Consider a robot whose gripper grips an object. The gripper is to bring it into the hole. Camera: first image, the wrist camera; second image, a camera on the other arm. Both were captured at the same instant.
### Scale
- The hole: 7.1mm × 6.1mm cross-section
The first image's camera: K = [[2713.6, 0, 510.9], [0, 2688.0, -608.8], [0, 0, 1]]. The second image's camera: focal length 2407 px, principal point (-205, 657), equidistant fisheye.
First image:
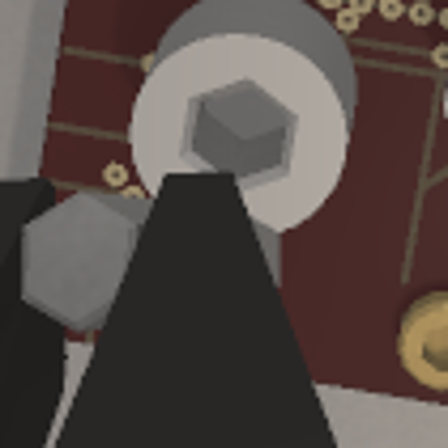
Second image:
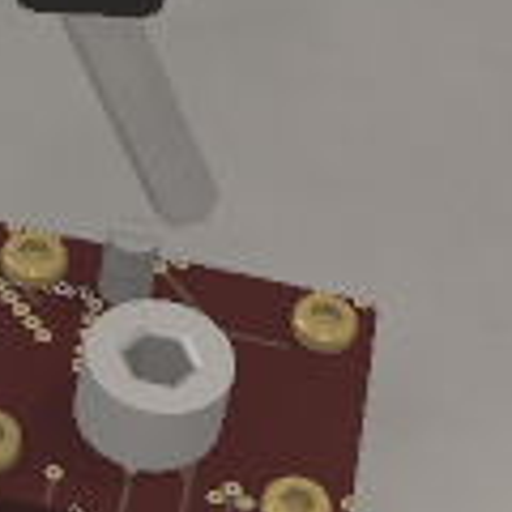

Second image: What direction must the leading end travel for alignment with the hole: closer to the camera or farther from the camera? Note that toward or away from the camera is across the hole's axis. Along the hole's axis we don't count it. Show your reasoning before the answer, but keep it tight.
The second image: leading end at (188, 205), hole at (160, 355)
The first image: leading end at (235, 260), hole at (238, 137)
Let g be the gap along the axis, d the offset away from the second image's camera, and s the offset to the right in the second image
s ≈ -0.4 mm
In the second image it looks 13.9 mm out along the axis: 0.68 g + 0.74 d = 13.9
In the first image it looks 1.9 mm across the axis (right is positive): 0.99 d + 0.11 s = 1.9
Solving: g = 18.3 mm, d = 2.0 mm
So: Closer
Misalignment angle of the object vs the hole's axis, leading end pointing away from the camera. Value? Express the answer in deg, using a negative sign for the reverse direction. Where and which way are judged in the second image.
9
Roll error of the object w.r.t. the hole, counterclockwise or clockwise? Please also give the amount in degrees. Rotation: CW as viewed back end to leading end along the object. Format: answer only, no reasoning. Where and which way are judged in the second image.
13 deg counterclockwise
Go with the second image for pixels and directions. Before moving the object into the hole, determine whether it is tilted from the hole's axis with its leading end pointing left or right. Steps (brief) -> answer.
Leading end at (188, 205)
20 mm back along its center line: (119, 58)
If it were straight, that would be at (222, 40)
The difference has a component of 97.2 px left
At about 11.8 px/mm, that's 97.2 / 11.8 = 8.2 mm
Its back end leans asin(8.2 / 20) = 24° that way, so its leading end points right
So: Right
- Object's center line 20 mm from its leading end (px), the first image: (167, 260)
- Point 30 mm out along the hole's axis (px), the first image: (175, 352)
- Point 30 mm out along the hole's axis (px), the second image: (208, 128)
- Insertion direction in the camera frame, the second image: [-0.03, 0.56, 0.83]
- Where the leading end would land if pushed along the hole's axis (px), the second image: (159, 340)
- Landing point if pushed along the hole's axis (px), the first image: (268, 137)
